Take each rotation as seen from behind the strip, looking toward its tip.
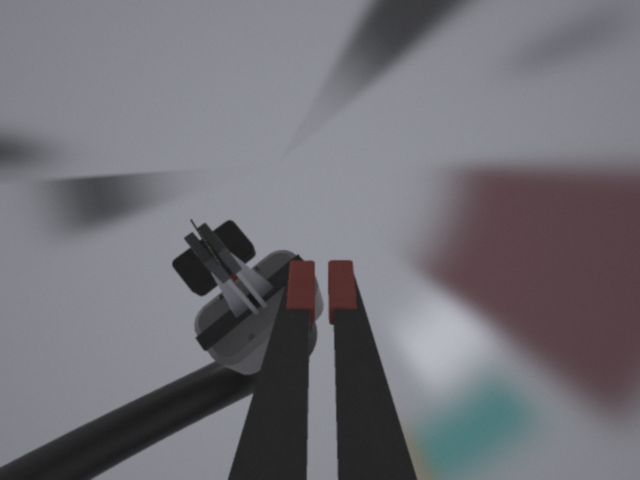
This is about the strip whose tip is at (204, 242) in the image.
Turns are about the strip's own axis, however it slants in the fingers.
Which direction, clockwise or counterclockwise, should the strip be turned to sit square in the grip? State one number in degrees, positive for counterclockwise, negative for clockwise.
-7
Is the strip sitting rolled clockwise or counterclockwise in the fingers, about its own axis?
counterclockwise
